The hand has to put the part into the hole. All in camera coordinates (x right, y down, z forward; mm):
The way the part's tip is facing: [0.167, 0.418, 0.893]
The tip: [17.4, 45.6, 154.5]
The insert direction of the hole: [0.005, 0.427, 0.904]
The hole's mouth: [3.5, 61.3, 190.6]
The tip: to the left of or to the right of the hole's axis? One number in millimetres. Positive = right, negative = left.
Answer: 14
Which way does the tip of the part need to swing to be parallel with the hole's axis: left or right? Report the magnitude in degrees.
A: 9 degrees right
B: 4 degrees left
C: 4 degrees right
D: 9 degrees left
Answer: D
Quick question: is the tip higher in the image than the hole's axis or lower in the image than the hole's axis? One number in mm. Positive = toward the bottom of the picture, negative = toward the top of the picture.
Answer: 1
